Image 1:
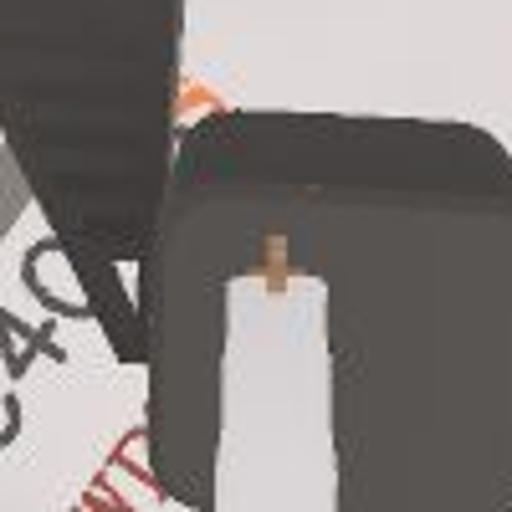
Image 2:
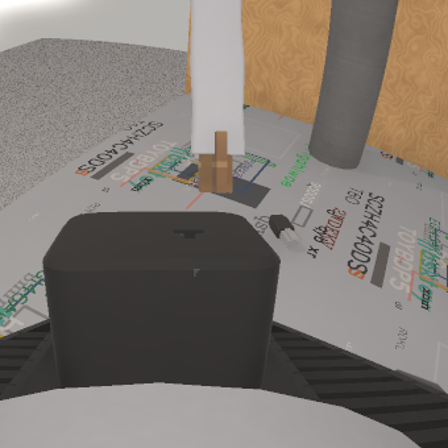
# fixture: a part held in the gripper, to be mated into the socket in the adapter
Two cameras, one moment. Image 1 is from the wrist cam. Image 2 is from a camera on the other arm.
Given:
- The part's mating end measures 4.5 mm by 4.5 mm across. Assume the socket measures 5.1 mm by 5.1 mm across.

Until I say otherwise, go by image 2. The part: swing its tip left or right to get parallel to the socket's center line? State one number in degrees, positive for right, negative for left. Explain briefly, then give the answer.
Tip at [217, 192]
20 mm back along its center line: [217, 52]
If it were straight, that would be at [221, 47]
The difference has a component of 3.9 px left
At about 7.61 px/mm, that's 3.9 / 7.61 = 0.5 mm
Its tail end leans asin(0.5 / 20) = 1° that way, so its tip points right
Answer: -1
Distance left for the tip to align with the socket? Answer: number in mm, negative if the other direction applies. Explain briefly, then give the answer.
Tip at [217, 192], socket at [189, 234]
Gap along the axis ≈ 8.6 mm
Pushed straight in, it lands at [214, 251]
Its miss has a component of 25.6 px right
Scale that way ≈ 6.58 px/mm
Offset = 25.6 / 6.58 = 3.9 mm
Answer: 3.9
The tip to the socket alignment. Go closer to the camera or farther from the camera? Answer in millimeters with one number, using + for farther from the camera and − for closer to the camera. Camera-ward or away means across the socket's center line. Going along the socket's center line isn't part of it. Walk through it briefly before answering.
Image 2: tip at [217, 192], socket at [189, 234]
Image 1: tip at [277, 261], socket at [302, 336]
Let g be the gap along the axis, d the offset away from image 2's camera, and s the offset to the right in image 2
s ≈ 3.9 mm
In image 2 it looks 5.9 mm out along the axis: 0.96 g + 0.28 d - 0.01 s = 5.9
In image 1 it looks -6.0 mm out along the axis: 0.31 g + 0.92 d - 0.24 s = -6.0
Solving: g = 8.6 mm, d = -8.4 mm
Answer: 8.4
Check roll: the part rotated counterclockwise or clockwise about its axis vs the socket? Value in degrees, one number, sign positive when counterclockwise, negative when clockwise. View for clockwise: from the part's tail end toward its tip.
3
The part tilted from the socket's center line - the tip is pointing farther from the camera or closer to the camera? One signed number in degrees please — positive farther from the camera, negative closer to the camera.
-9
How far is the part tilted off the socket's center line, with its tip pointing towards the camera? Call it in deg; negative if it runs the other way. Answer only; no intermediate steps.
9
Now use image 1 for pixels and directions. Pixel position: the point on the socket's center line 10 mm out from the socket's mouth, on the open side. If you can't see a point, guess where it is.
[304, 375]
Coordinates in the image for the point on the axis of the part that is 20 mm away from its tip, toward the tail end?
[276, 385]
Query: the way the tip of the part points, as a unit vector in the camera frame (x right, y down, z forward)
[0.02, -0.58, 0.81]
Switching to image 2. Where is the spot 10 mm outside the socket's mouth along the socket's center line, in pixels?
[191, 172]
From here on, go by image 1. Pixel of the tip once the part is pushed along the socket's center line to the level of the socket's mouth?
[276, 234]
